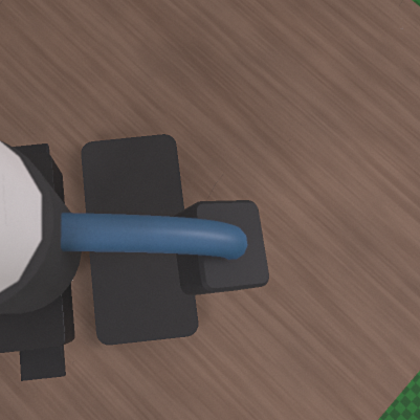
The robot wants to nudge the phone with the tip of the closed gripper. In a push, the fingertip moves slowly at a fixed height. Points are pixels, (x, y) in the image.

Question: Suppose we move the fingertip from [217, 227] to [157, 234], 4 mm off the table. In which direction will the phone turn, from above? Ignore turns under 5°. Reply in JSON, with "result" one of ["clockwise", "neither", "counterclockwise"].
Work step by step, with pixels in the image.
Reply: In the image, it goes mostly left.
The center of mass is at [137, 236].
The push's line passes through the center of mass.
Pushing left, through the center of mass, slides it with almost no turn.
Answer: {"result": "neither"}
